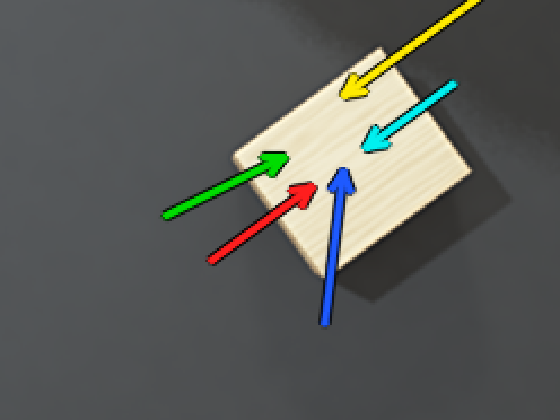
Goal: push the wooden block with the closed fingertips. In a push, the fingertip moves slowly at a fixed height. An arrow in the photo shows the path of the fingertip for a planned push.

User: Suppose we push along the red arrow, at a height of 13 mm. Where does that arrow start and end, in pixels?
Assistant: From (211, 260) to (311, 187)

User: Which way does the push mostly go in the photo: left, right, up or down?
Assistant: right

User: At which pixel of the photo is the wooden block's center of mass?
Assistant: (346, 164)

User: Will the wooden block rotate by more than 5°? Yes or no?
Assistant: No
